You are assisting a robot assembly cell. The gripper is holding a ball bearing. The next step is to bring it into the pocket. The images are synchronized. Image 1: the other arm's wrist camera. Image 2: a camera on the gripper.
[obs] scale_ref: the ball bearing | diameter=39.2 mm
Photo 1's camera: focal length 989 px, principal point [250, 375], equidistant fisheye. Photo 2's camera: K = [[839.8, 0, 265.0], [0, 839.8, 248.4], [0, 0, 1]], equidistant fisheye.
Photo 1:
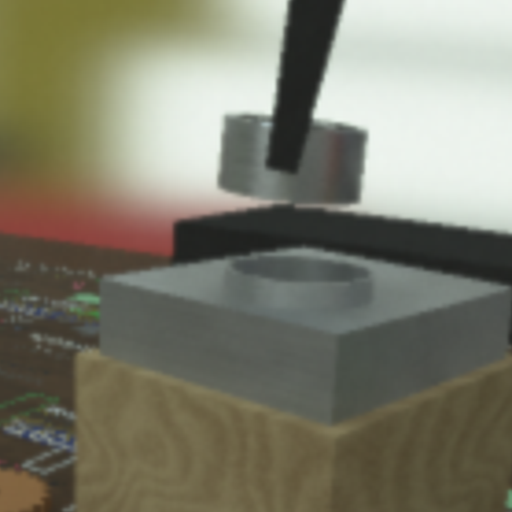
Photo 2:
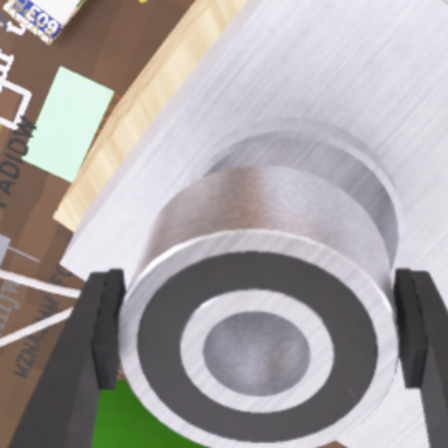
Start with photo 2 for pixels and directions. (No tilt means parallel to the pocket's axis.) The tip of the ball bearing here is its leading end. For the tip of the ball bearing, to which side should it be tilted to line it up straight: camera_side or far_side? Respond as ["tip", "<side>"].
["tip", "far_side"]

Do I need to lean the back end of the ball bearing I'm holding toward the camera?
Yes.

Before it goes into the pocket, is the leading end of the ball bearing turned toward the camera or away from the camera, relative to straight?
toward

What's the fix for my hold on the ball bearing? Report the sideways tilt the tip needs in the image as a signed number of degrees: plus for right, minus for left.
-2°

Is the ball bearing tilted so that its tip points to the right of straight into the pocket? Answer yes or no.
yes

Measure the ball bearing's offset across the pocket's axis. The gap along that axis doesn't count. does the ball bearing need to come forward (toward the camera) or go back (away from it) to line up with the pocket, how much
back, 4.3 mm

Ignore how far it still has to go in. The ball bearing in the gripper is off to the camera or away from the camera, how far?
To the camera, 4.3 mm.

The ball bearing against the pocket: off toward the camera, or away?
toward the camera

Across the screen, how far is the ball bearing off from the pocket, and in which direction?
4.2 mm to the left

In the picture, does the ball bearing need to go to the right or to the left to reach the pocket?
It needs to go to the right.
